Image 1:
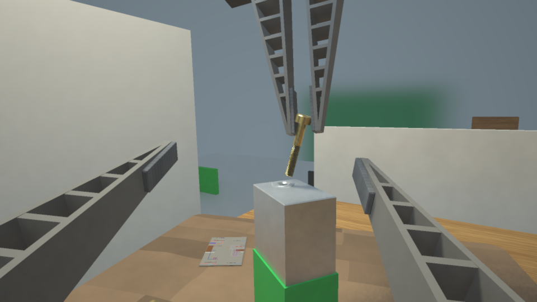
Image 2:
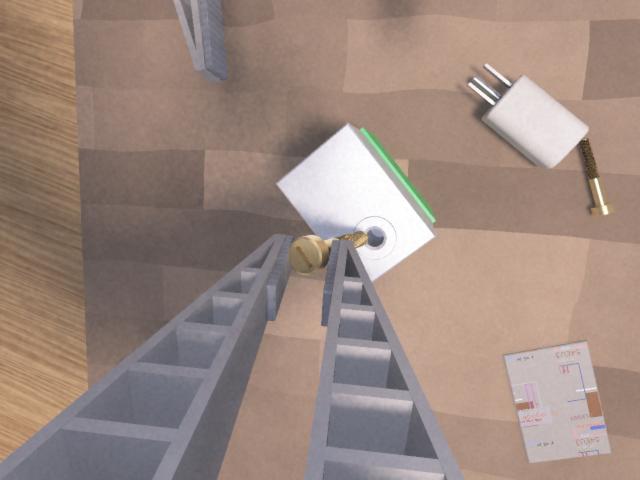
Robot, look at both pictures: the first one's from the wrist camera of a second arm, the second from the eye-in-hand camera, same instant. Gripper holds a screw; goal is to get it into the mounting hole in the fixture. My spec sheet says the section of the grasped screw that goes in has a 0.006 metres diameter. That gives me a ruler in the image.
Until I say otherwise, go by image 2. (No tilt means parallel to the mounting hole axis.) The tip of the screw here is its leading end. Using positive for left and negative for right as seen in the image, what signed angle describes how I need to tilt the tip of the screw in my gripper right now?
15.4°
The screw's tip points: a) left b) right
b
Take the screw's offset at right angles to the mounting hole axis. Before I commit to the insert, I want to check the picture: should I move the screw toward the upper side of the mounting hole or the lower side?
Move it toward the lower side in the picture.
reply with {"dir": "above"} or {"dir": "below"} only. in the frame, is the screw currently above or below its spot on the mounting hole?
{"dir": "above"}
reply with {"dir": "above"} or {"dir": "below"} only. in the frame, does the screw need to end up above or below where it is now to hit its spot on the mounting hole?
{"dir": "below"}
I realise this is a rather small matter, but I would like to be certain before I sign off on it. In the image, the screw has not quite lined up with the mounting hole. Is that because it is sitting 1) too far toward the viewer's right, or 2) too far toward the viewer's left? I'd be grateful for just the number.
2
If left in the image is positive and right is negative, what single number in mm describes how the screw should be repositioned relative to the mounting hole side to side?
-4.5 mm
